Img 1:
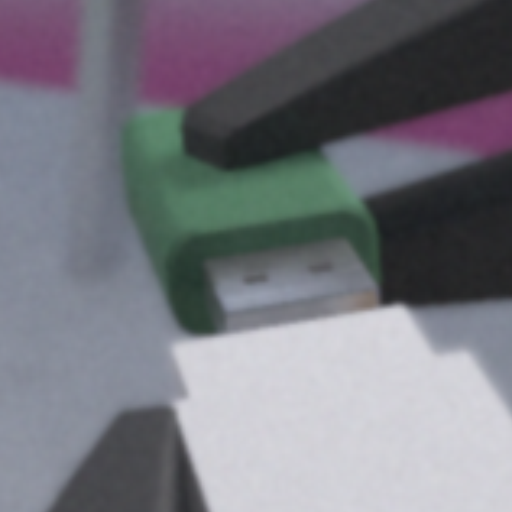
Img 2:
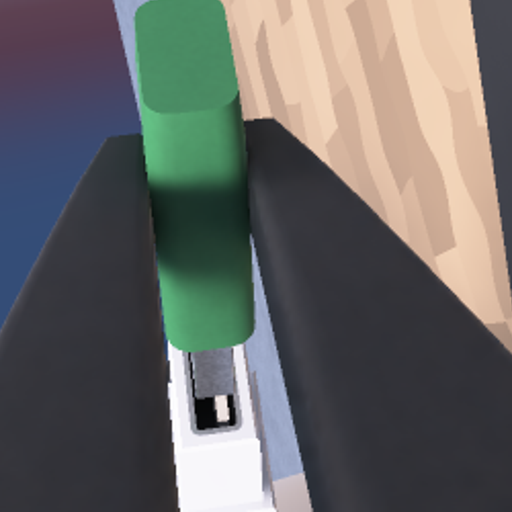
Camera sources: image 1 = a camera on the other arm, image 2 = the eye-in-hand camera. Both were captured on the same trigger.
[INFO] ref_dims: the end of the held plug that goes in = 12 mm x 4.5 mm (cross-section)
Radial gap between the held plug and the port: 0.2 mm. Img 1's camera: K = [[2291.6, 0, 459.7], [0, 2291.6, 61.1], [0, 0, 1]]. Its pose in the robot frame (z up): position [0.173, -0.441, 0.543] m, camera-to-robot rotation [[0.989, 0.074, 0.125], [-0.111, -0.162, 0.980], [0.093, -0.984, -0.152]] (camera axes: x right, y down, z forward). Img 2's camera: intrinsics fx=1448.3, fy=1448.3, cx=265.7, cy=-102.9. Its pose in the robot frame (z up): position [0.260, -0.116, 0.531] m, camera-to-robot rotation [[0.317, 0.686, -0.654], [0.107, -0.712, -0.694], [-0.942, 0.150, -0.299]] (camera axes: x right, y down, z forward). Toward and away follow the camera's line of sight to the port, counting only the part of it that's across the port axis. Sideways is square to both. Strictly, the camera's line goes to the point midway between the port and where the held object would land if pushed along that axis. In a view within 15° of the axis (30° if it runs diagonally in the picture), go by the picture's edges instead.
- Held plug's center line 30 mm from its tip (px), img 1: [237, 204]
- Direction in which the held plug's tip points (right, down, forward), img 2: [0.03, 0.80, 0.60]
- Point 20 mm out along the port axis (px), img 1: [247, 286]
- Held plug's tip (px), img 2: [210, 352]
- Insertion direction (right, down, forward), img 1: [0.25, 0.26, -0.93]
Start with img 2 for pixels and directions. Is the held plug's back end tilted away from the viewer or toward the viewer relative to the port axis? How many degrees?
Away, 1 degree
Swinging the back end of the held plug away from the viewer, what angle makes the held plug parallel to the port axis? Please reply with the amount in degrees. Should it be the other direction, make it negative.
-1
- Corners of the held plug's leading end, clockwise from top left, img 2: [186, 312], [224, 307], [236, 394], [196, 400]
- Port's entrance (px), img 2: [211, 382]
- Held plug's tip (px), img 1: [305, 326]
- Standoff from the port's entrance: 10.2 mm
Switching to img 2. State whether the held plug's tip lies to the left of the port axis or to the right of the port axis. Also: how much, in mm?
Right, 0.2 mm
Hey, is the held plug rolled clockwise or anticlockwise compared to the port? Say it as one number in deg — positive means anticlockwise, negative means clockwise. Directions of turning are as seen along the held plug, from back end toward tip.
0
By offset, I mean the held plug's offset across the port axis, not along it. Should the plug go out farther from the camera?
Yes
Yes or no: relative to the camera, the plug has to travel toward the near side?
No
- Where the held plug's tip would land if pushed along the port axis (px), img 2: [215, 403]
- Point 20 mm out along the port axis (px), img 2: [202, 278]
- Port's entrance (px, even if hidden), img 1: [293, 383]
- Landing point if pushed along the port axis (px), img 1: [332, 377]
